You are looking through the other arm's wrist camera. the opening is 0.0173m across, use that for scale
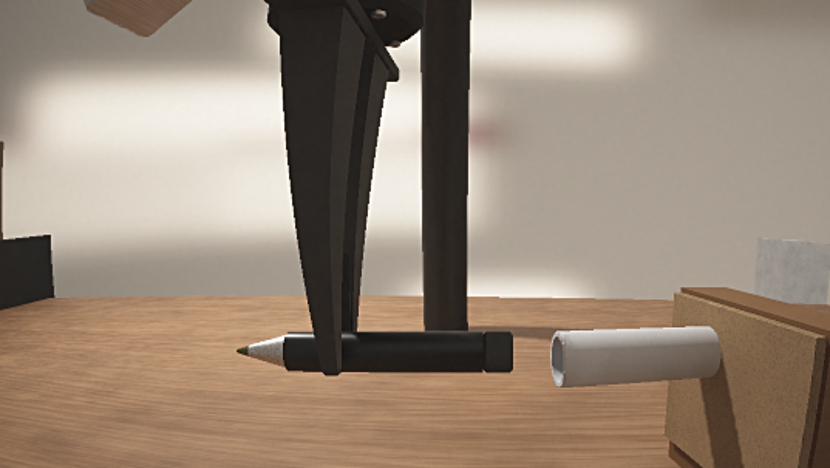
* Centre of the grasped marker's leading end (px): (512, 352)
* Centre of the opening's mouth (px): (557, 359)
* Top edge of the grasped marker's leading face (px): (512, 334)
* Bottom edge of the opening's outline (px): (558, 382)
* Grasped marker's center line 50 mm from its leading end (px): (376, 352)
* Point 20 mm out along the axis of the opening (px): (504, 362)
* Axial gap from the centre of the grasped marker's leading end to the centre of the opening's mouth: 17 mm
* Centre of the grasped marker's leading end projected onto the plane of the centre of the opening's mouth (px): (558, 350)
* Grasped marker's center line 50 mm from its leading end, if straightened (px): (374, 357)

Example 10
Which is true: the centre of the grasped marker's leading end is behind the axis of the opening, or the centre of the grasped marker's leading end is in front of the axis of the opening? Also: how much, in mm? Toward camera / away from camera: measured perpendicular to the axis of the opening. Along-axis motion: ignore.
Can't tell exactly from this view: probably between 4 mm in front and 6 mm behind. A closer look or another angle would help.

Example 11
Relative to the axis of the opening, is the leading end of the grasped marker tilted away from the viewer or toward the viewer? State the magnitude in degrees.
Toward, 8°

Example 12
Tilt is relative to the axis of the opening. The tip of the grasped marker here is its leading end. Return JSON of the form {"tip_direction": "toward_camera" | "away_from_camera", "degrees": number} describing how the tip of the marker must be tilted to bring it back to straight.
{"tip_direction": "away_from_camera", "degrees": 8}

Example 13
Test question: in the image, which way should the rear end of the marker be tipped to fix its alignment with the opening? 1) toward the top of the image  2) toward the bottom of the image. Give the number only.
2

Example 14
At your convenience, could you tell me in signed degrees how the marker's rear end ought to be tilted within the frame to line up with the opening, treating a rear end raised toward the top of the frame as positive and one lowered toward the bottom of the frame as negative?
-2°
